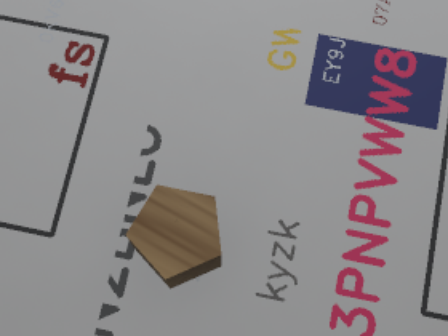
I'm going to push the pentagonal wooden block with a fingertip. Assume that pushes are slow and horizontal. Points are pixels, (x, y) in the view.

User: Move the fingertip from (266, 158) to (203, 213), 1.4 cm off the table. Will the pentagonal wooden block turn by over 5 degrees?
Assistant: No
